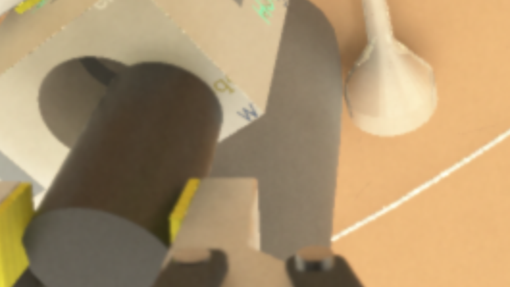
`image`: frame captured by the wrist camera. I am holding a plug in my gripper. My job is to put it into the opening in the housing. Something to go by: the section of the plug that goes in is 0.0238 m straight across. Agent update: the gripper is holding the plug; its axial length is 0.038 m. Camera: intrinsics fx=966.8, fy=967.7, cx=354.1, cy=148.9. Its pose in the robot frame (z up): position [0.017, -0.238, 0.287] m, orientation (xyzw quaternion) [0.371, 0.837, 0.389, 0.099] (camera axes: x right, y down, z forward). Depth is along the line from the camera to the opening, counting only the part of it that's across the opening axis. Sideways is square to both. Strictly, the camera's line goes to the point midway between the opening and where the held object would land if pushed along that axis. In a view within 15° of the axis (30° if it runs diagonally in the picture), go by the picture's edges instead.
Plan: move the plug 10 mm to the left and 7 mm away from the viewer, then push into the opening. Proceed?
No. Tilt the plug's tail end 7° toward the viewer, pivoting on its tip. Then make that move, and slide it straight in.

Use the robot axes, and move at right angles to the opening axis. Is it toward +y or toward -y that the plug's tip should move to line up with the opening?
-y

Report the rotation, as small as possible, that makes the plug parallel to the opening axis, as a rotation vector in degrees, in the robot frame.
[1, -7, -2]

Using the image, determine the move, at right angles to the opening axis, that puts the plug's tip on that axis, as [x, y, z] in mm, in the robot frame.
[10.5, -7.0, -1.7]
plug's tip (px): [165, 107]
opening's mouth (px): [102, 111]
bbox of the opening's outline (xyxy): [38, 56, 167, 162]
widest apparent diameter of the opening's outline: 133 px
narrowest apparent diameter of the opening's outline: 101 px
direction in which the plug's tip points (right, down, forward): [0.13, -0.68, 0.72]
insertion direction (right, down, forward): [0.05, -0.60, 0.80]
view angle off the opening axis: 39°
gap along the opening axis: 2 mm
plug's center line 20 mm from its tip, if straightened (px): [141, 175]
